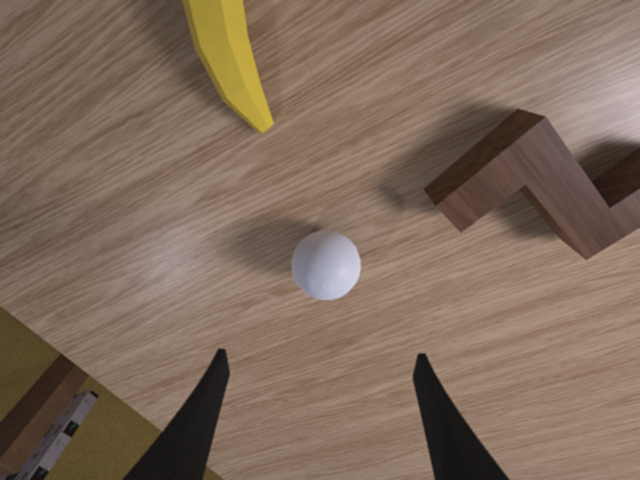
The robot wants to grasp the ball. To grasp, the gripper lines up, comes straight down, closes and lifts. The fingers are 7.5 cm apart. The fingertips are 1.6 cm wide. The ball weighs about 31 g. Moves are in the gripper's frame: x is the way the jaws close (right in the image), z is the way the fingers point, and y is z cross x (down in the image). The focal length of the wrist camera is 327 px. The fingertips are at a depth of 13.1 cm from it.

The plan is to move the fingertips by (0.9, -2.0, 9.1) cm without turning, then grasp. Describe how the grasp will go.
The fingers miss it, and close on air.
